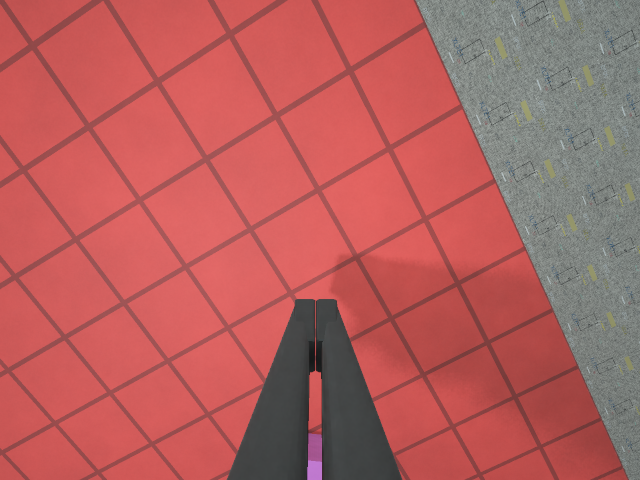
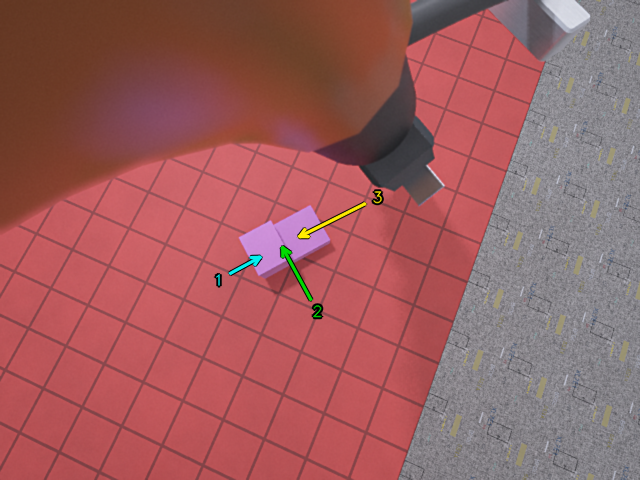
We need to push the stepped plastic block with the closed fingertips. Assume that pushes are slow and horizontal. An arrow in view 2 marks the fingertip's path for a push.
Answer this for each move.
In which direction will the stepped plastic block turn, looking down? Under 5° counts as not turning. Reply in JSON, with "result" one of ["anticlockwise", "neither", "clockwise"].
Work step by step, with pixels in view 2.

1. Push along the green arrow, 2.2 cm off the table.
Center of mass: [281, 244]
Path: [310, 299] to [282, 247]
The line of the push goes through the center of mass.
That leaves almost no lever to turn it.
Answer: {"result": "neither"}
